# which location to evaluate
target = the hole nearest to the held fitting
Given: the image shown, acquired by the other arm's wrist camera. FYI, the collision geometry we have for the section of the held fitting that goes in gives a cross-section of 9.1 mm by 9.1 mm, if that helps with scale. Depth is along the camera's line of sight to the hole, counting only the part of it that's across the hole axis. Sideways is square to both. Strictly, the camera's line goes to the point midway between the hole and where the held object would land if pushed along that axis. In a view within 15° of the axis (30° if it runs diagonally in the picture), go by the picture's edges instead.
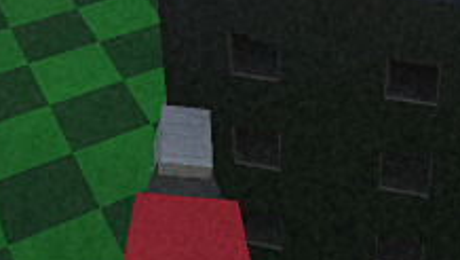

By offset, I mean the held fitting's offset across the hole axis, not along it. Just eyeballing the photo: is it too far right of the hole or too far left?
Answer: It's too far left.
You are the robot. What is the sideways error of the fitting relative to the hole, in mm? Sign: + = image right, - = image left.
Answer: -6.8 mm
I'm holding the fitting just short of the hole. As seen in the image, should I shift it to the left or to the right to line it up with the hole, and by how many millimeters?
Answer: To the right, 6.8 mm
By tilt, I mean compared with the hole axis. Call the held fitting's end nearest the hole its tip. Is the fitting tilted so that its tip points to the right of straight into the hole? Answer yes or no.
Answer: no
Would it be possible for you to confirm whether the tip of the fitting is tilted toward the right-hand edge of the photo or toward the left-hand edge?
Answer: It is tilted toward the left-hand edge.
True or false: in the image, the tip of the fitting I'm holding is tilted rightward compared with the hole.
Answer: False
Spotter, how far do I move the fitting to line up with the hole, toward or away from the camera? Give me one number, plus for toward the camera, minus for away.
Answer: +4.1 mm
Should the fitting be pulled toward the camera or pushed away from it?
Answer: pulled
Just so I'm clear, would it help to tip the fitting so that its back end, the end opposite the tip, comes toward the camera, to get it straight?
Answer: No
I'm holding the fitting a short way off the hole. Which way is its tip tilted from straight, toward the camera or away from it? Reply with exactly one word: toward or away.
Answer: away
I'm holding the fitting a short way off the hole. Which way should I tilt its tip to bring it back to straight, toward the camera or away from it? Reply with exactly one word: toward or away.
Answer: toward
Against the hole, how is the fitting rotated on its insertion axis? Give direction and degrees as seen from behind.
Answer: Clockwise 14°
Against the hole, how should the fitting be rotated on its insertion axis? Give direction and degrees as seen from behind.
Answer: Anticlockwise 14°
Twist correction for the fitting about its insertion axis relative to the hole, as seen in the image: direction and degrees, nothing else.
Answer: counterclockwise 14°
